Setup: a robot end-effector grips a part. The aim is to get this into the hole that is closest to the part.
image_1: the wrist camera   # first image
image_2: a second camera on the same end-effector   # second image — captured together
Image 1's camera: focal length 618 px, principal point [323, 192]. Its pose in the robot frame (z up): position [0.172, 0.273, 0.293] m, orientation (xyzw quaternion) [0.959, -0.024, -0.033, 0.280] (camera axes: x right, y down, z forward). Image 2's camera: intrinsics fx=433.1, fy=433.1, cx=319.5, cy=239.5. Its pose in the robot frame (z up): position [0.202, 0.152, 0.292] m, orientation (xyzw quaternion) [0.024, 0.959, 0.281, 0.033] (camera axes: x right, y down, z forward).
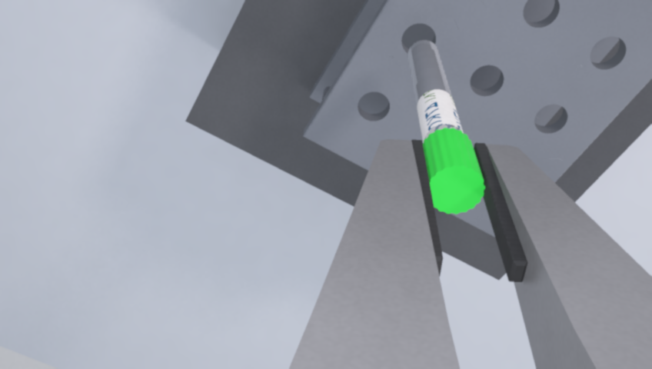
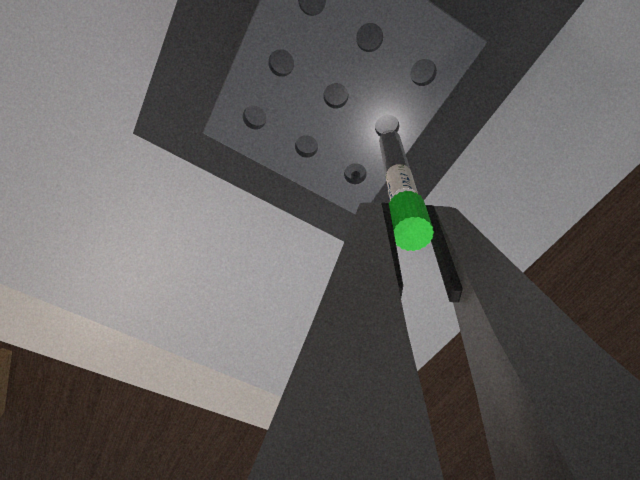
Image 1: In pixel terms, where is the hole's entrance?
[418, 40]
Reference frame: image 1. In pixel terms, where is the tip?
[422, 53]
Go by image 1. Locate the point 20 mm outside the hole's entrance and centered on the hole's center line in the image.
[424, 65]
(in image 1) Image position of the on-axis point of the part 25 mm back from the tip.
[431, 89]
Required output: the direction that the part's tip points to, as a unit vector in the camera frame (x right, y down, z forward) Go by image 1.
[0.05, -0.54, 0.84]
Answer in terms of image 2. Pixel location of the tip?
[389, 139]
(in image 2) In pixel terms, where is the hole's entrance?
[387, 126]
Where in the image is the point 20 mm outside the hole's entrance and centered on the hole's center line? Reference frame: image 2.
[391, 143]
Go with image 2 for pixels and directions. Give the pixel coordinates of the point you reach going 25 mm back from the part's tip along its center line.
[395, 164]
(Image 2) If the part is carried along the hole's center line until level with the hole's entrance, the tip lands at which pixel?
[386, 128]
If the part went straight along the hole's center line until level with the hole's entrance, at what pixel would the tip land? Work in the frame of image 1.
[419, 37]
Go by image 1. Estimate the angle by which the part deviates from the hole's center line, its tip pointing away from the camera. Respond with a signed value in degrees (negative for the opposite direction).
0
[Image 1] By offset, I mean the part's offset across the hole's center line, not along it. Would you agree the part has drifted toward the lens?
Yes
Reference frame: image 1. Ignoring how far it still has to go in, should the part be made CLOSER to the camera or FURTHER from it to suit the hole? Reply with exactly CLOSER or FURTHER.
FURTHER
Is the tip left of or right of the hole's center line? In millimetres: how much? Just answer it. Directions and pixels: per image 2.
0 mm
